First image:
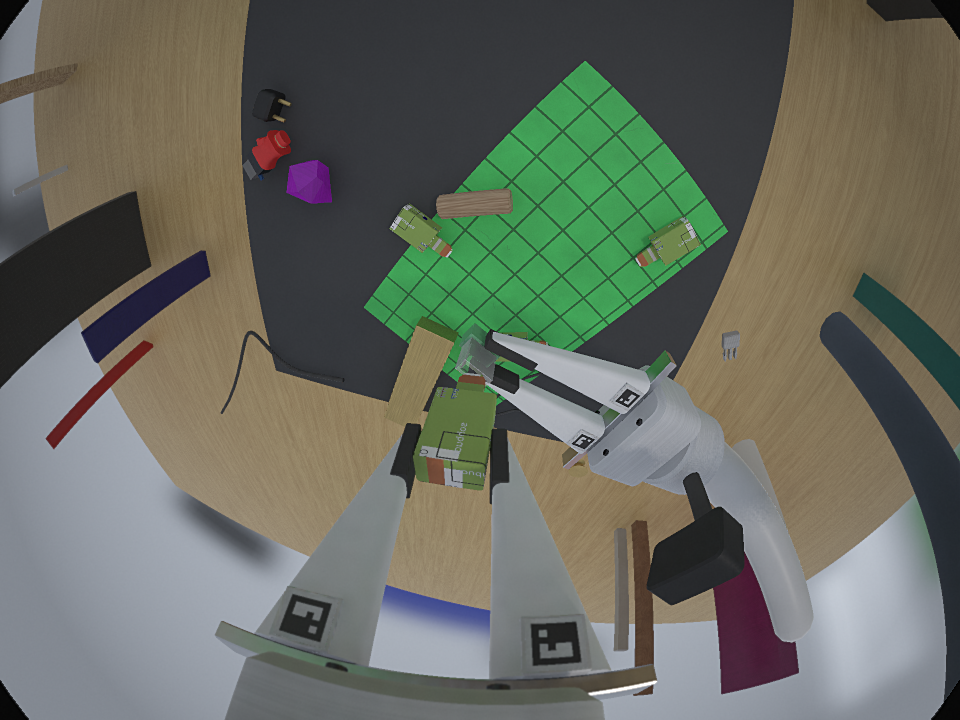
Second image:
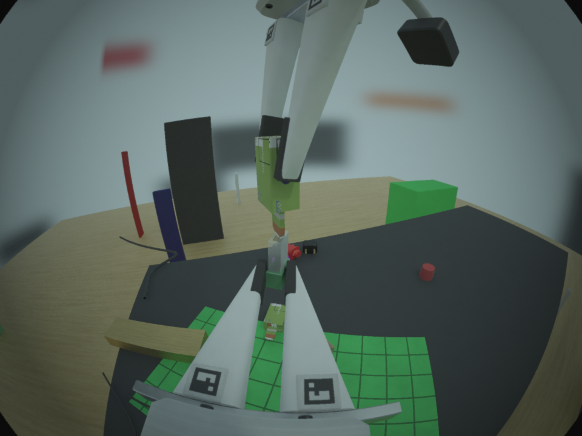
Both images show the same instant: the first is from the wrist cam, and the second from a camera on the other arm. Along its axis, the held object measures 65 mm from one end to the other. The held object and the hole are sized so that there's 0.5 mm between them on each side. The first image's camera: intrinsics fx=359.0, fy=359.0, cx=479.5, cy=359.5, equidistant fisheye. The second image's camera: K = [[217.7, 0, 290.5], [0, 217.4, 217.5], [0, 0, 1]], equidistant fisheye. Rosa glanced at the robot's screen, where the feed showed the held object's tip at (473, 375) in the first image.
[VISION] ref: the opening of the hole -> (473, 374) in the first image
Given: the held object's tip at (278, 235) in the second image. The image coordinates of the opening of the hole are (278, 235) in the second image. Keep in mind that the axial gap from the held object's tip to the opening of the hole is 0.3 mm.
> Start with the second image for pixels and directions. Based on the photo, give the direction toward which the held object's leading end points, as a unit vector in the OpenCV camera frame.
[0.01, 0.92, 0.39]
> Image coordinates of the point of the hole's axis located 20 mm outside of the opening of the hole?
(279, 208)
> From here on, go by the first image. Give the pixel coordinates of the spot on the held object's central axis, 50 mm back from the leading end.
(455, 446)
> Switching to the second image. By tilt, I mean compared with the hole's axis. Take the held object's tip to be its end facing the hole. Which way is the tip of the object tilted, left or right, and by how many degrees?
Right, 3 degrees
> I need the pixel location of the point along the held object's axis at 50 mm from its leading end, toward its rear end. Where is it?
(276, 161)
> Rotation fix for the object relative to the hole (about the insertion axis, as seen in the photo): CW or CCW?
CW
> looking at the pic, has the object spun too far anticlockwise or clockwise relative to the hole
anticlockwise
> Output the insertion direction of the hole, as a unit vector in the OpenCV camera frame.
[-0.04, 0.92, 0.38]
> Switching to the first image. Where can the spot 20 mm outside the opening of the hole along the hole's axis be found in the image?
(467, 398)
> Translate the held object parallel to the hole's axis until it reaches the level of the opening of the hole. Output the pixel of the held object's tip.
(473, 375)
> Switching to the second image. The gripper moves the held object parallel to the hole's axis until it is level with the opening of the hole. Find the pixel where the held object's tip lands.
(278, 235)
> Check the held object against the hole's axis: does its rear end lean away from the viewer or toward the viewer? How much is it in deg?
0 degrees
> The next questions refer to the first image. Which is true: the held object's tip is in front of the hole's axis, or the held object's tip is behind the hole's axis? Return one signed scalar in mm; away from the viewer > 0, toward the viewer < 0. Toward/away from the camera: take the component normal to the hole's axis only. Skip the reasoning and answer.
0.0
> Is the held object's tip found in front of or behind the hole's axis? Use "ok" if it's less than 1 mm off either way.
ok
